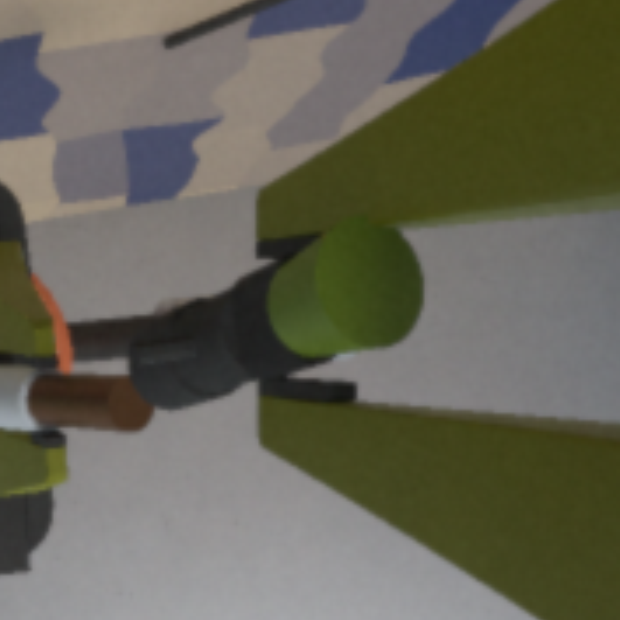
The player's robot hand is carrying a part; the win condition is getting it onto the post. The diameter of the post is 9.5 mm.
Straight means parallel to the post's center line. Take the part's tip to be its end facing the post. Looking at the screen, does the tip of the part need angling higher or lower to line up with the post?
Higher
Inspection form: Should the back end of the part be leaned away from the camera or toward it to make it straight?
The back end should be leaned 13.6° away from the camera.
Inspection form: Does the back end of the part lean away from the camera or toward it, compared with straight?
The back end leans 13.6° toward the camera.
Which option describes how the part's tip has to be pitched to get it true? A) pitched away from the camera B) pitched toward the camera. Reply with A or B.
B
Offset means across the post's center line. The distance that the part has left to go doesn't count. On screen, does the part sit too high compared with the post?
Yes
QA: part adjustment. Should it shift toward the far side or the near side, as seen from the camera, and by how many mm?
Far side, 4 mm
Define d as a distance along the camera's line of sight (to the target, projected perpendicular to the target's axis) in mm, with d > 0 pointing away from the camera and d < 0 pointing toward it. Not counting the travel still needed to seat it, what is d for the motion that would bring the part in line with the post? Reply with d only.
4
